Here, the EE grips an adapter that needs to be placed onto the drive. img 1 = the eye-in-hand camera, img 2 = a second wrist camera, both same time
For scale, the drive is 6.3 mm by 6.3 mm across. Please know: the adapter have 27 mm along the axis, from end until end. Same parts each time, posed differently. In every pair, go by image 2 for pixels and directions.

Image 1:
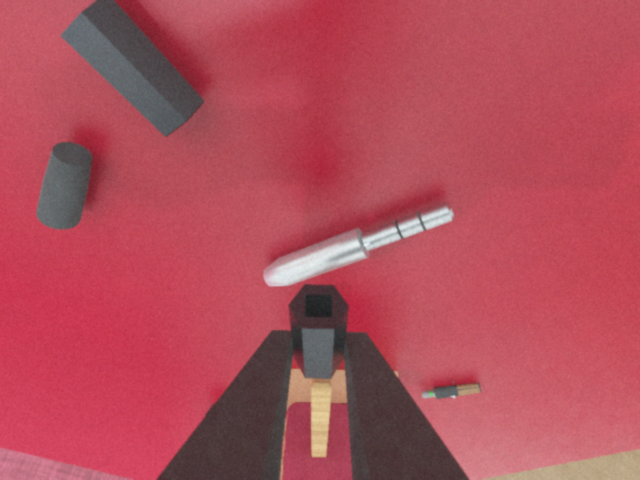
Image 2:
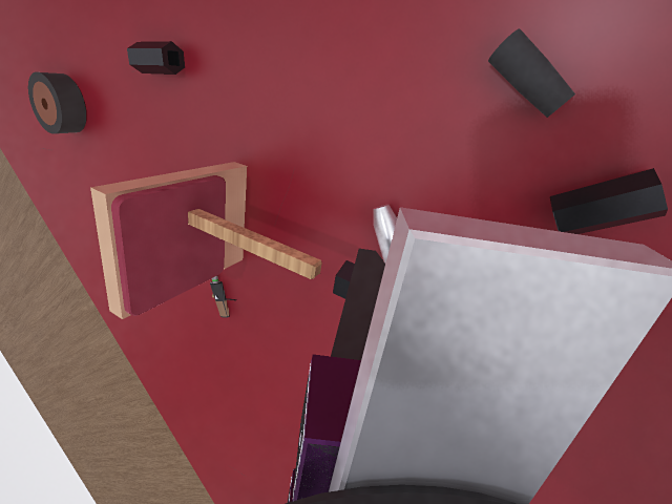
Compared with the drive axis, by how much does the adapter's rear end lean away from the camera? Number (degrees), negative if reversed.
-2
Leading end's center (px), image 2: (342, 277)

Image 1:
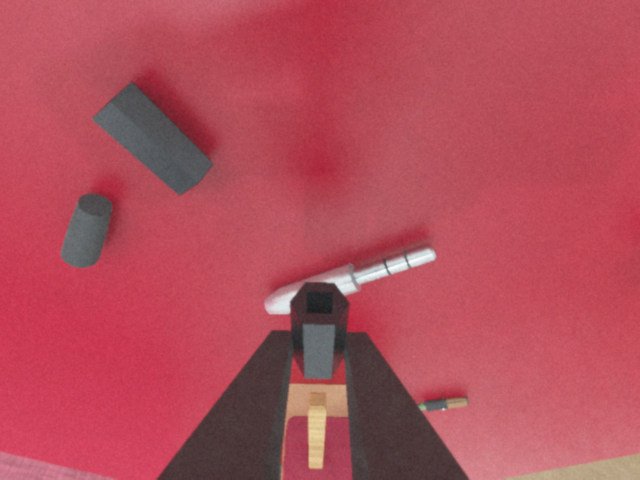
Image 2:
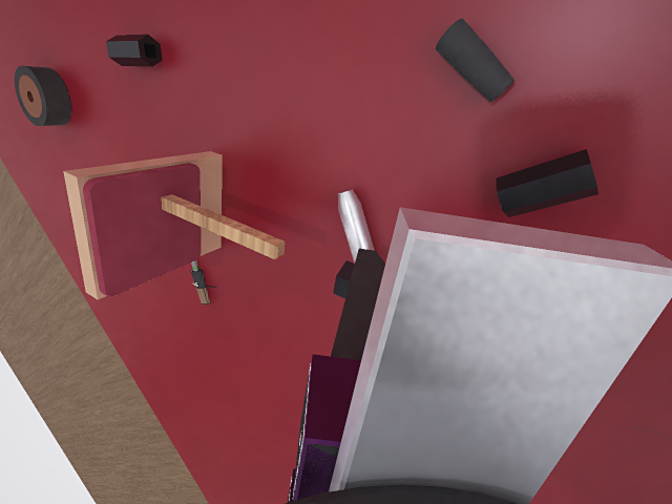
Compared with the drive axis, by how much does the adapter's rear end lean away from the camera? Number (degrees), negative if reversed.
0
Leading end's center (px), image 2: (342, 277)

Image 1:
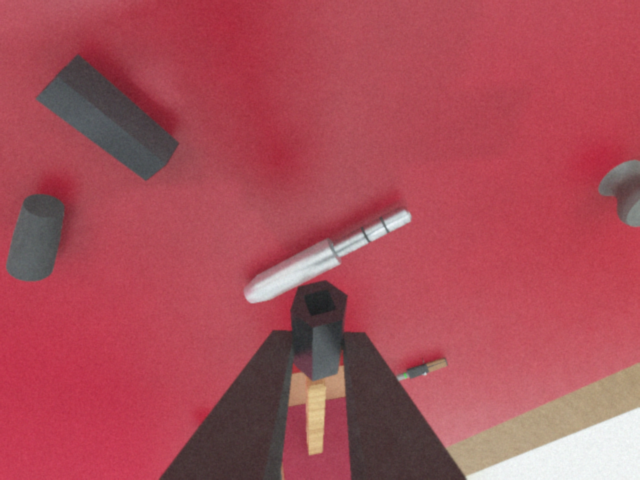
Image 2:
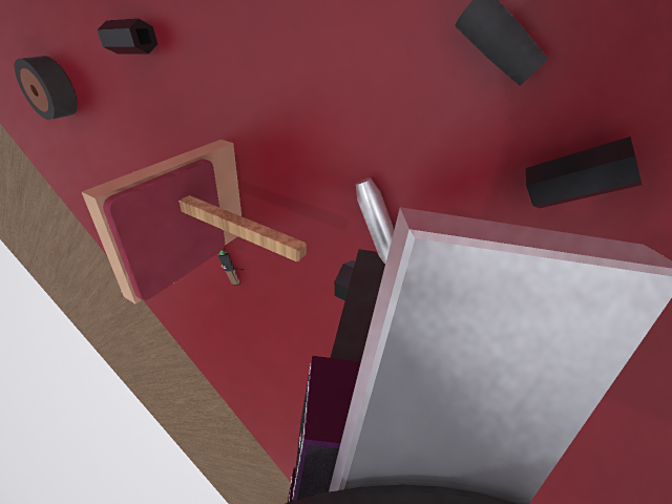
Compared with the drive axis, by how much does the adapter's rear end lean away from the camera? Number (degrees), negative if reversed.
0
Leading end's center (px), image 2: (342, 277)
